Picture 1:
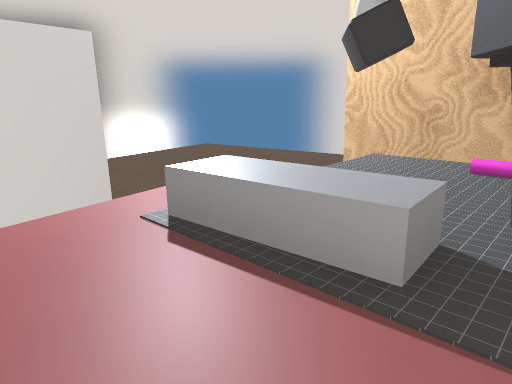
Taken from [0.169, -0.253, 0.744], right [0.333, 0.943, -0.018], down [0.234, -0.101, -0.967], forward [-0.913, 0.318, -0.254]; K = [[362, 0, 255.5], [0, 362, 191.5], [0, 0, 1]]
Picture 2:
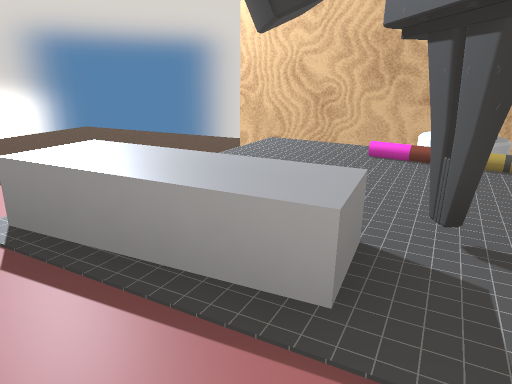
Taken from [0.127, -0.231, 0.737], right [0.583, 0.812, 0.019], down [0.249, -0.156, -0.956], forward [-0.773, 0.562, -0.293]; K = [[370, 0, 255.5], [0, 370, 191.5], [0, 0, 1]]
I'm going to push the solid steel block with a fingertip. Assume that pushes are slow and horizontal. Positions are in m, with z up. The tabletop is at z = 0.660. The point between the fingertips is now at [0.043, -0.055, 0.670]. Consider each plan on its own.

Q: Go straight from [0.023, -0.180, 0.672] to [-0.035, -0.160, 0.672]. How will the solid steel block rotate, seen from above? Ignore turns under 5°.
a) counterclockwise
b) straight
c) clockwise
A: a

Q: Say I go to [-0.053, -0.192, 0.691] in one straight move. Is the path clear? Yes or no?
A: No

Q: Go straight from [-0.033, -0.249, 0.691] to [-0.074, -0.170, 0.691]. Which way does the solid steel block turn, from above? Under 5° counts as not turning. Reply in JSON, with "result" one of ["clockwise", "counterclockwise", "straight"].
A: {"result": "clockwise"}

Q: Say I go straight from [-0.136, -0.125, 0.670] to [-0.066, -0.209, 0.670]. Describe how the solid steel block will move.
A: It slides, and turns counterclockwise by about 40° (seen from above).

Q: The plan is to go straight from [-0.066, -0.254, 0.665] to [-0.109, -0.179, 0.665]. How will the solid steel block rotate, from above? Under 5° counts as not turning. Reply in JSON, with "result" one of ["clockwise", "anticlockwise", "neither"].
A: {"result": "clockwise"}

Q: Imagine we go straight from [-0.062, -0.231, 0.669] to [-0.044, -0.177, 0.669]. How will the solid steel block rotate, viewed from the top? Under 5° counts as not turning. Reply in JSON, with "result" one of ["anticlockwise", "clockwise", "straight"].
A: {"result": "clockwise"}

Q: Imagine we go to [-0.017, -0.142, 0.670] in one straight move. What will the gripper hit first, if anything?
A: The solid steel block

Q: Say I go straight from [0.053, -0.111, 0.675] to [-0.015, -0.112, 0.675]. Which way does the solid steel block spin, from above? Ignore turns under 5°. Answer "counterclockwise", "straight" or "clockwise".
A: counterclockwise

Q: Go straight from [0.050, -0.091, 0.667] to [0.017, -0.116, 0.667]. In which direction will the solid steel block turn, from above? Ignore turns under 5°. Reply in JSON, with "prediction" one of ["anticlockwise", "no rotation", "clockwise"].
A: {"prediction": "no rotation"}

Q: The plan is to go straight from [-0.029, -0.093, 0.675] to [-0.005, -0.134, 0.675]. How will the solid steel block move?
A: It slides, and turns clockwise by about 20° (seen from above).

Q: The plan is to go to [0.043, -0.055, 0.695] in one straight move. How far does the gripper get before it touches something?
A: All the way
